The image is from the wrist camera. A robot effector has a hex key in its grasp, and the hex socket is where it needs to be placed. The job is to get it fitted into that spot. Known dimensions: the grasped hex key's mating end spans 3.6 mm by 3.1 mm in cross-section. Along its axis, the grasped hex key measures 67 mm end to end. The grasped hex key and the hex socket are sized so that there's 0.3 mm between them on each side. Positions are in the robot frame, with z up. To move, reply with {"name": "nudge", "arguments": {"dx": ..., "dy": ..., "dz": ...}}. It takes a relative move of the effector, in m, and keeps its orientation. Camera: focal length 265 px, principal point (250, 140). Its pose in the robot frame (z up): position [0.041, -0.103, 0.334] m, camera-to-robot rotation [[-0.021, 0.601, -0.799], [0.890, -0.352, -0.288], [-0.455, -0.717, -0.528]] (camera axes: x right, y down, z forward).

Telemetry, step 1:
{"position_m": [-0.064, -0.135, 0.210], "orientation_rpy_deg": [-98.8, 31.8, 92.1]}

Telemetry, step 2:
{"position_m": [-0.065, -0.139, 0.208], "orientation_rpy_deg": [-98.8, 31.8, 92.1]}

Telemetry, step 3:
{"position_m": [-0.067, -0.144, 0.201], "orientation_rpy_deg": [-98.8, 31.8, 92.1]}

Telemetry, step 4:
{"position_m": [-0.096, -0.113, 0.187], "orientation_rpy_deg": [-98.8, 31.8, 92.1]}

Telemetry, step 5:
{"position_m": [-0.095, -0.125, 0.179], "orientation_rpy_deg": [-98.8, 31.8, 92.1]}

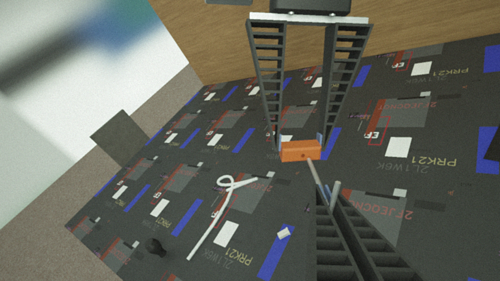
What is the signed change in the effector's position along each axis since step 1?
[-0.031, 0.010, -0.031]
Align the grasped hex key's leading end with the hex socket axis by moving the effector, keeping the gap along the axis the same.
{"name": "nudge", "arguments": {"dx": 0.000, "dy": -0.003, "dz": 0.001}}
